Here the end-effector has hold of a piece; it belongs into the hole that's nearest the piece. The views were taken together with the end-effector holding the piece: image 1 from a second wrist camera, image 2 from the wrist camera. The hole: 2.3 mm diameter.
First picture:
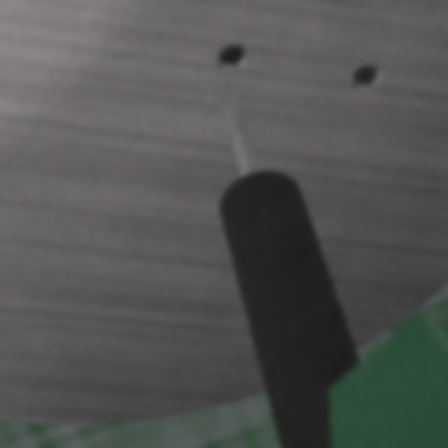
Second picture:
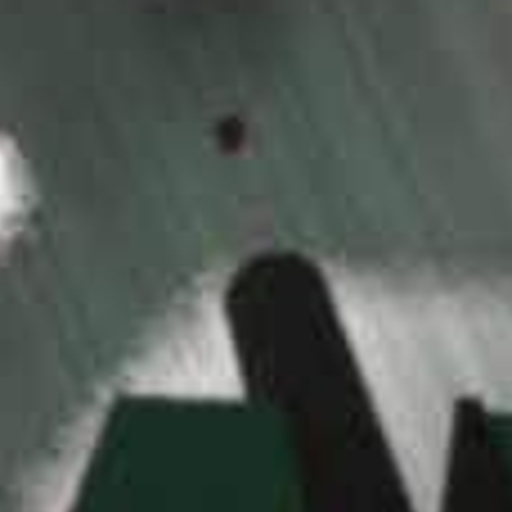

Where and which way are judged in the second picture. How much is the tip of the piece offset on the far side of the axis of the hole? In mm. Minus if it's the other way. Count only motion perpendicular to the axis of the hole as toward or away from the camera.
+2
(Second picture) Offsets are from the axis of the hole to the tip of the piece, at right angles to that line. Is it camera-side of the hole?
No.
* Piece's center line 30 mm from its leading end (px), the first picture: (310, 366)
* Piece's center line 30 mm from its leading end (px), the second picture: (325, 454)
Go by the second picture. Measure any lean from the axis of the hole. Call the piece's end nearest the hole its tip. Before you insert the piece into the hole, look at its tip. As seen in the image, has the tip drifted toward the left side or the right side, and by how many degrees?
The left side, 2 degrees
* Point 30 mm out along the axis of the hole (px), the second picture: (288, 368)
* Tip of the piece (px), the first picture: (223, 81)
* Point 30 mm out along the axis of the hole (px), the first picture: (321, 308)
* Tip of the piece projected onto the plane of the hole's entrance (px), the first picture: (213, 49)
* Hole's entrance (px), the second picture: (231, 133)
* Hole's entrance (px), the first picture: (232, 58)
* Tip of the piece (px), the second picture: (242, 194)
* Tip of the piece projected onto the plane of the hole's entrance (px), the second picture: (235, 163)
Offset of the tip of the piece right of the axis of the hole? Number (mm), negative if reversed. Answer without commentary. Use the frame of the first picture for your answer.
-1
